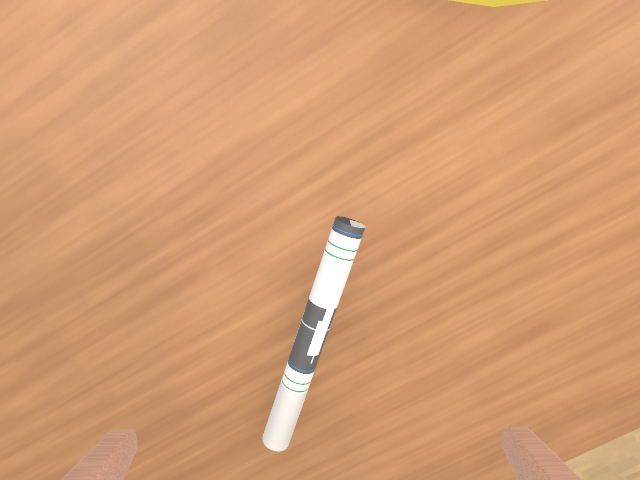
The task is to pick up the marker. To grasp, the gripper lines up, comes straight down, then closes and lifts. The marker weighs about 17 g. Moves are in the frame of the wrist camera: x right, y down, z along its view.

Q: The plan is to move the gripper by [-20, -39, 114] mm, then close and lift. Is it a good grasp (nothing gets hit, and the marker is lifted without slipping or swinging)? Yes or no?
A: Yes

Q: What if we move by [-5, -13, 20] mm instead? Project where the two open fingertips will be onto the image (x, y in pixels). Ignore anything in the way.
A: [148, 367] and [460, 365]

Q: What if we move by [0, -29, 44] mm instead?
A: [187, 303] and [452, 302]

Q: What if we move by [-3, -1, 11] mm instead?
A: [142, 419] and [476, 417]

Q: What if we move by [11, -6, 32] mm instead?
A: [208, 379] and [495, 377]
